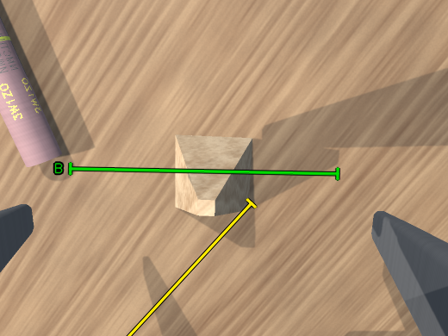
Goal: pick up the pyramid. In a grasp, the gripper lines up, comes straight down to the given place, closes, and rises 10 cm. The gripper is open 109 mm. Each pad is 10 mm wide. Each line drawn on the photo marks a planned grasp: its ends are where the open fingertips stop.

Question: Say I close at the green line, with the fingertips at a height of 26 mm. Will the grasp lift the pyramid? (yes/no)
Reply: yes
